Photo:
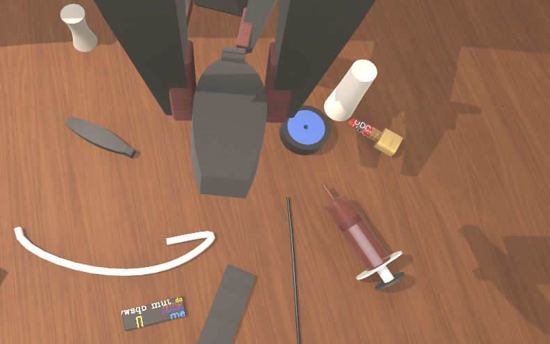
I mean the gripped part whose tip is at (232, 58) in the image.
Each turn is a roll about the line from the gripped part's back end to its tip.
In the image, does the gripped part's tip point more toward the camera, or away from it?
Away

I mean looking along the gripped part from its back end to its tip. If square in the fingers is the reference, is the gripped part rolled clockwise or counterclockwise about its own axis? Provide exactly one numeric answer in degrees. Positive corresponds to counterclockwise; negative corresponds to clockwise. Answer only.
-5

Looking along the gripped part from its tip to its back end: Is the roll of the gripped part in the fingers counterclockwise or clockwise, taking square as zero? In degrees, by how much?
Counterclockwise, 5°

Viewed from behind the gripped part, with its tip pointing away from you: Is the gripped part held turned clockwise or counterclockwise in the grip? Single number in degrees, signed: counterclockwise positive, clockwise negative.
-5
